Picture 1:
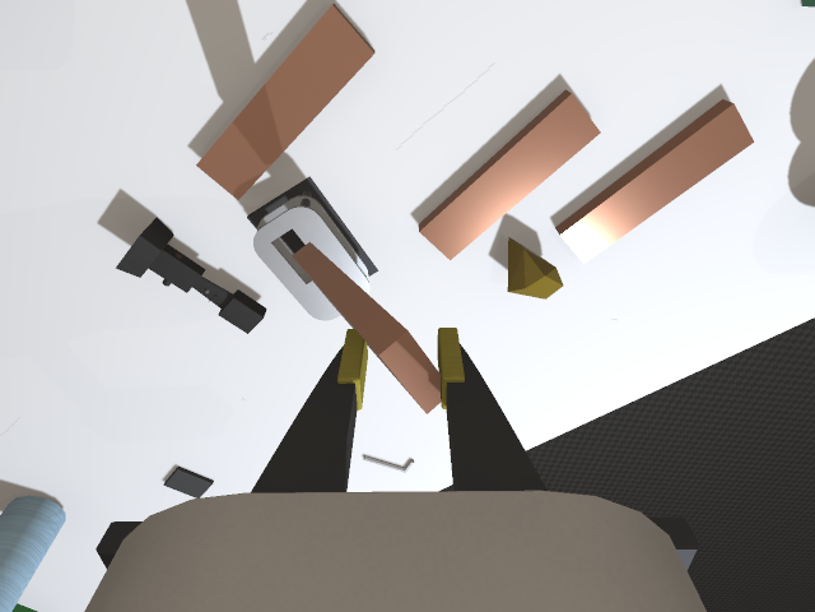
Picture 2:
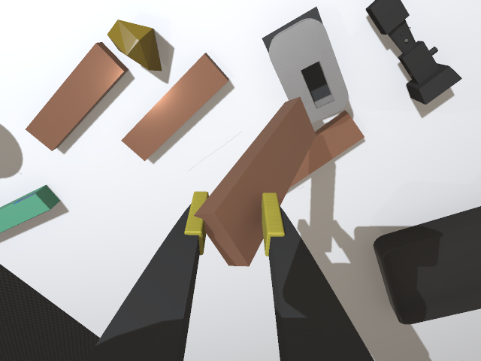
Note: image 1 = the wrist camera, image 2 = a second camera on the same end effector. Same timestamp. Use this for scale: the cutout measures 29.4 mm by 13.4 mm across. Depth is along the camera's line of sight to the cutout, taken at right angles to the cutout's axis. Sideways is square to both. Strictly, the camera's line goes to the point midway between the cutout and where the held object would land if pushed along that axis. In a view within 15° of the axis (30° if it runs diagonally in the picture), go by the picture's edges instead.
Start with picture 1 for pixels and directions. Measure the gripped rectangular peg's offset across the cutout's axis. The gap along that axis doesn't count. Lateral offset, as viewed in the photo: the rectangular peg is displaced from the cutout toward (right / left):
Right
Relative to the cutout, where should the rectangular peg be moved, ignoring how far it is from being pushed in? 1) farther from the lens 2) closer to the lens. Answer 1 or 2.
1
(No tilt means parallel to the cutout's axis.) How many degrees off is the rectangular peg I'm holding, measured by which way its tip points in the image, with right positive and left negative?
-16°
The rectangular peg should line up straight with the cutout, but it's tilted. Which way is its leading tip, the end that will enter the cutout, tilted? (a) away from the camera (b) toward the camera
a
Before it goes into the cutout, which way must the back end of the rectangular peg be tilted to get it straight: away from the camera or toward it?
The back end must be tilted 12° away from the camera.
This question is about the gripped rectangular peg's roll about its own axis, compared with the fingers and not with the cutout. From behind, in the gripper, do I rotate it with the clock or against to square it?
with
